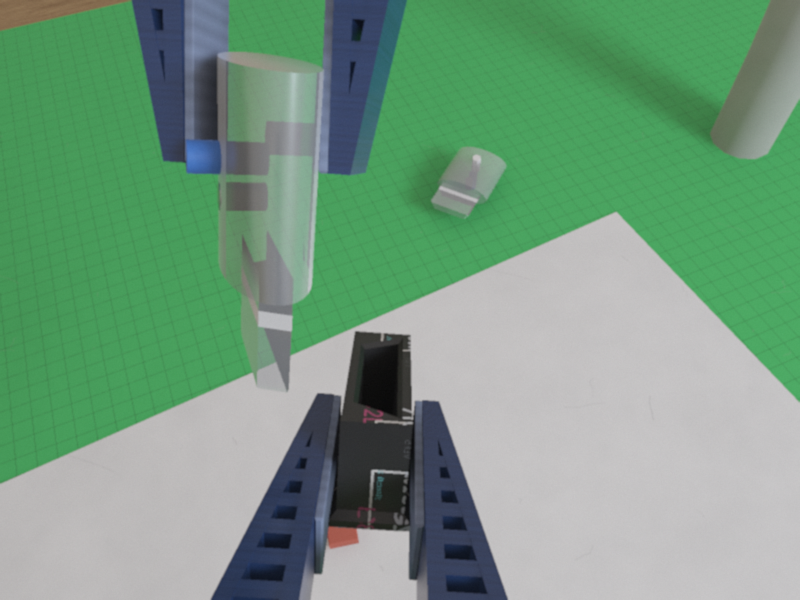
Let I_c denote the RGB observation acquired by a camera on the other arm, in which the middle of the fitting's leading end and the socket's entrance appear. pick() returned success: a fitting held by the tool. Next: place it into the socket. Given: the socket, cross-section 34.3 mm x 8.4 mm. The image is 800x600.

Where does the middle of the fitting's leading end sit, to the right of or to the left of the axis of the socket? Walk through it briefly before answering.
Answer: Tip at [261, 359], socket at [380, 372]
Gap along the axis ≈ 5.9 mm
Pushed straight in, it lands at [262, 383]
Its miss has a component of 117.4 px to the left
Scale that way ≈ 4.49 px/mm
Offset = 117.4 / 4.49 = 26.1 mm
Answer: Left
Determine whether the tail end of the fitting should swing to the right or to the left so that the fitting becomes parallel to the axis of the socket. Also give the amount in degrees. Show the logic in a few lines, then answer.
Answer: Tip at [261, 359]
50 mm back along its center line: [267, 121]
If it were straight, that would be at [259, 120]
The difference has a component of 8.3 px to the right
At about 5.52 px/mm, that's 8.3 / 5.52 = 1.5 mm
Its tail end leans asin(1.5 / 50) = 2° that way, so its tip points to the left
Answer: Left, 2°
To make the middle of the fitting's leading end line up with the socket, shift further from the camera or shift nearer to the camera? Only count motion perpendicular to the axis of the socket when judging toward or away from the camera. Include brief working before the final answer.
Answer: Tip at [261, 359], socket at [380, 372]
Gap along the axis ≈ 5.9 mm
Pushed straight in, it lands at [262, 383]
Its miss has a component of 13.2 px nearer to the camera
Scale that way ≈ 2.25 px/mm
Offset = 13.2 / 2.25 = 5.9 mm
Answer: Further
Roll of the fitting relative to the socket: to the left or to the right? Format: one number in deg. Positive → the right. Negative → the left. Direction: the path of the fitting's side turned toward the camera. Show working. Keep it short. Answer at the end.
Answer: Across its tip, its midline runs from [249, 360] to [274, 358]
Matched to the socket, that would run from [249, 358] to [274, 360]
So it's rolled about 20° to the right
Answer: 20
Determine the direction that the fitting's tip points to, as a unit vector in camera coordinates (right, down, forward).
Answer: [-0.10, 0.92, 0.39]
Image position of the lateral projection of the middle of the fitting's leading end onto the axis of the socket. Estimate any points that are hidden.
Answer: [381, 349]
